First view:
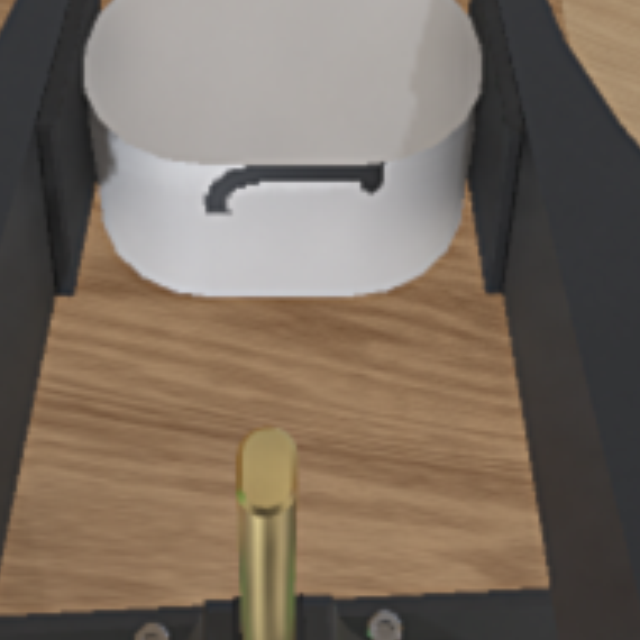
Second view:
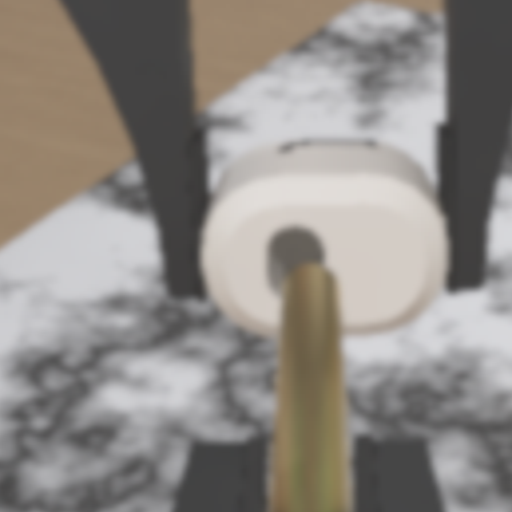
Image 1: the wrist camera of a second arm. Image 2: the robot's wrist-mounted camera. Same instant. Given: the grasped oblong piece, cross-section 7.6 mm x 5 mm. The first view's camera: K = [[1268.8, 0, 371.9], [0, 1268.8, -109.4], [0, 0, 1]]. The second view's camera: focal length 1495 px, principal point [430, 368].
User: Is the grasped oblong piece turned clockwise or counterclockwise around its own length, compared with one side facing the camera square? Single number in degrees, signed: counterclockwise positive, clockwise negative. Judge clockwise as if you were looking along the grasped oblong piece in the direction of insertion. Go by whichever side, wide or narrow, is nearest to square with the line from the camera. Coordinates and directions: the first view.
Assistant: +1
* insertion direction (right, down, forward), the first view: [0.05, -0.77, -0.63]
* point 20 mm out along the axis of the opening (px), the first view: [245, 357]
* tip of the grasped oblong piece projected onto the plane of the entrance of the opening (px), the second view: [312, 208]
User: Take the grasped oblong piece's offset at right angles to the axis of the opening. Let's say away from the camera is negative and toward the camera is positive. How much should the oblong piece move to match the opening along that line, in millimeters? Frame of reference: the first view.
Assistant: -6.2 mm
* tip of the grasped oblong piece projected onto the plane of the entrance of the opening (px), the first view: [265, 281]
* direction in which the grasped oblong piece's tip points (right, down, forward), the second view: [-0.07, -0.41, 0.91]
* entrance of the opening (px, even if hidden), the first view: [241, 207]
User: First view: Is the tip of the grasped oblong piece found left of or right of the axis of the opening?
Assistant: right
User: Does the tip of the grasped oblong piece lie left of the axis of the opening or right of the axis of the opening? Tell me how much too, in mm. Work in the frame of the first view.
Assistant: right, 1.6 mm
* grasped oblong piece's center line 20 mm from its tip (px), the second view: [311, 403]
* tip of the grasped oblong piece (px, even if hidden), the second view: [311, 303]
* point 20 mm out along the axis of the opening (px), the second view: [293, 340]
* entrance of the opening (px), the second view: [296, 265]
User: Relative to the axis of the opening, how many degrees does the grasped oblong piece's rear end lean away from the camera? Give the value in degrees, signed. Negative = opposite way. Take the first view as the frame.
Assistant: 0
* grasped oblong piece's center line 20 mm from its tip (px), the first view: [267, 572]
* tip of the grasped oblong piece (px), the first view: [266, 467]
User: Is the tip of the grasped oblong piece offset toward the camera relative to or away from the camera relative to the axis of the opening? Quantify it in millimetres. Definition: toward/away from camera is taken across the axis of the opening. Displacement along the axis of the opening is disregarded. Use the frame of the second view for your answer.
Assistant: toward, 6.2 mm
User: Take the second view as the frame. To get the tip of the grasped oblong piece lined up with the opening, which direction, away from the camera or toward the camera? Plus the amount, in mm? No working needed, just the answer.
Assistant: away, 6.2 mm
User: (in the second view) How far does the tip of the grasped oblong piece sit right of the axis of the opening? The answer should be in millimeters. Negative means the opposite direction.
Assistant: +1.5
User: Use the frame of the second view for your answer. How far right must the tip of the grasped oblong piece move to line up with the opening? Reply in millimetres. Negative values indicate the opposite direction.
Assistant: -1.5
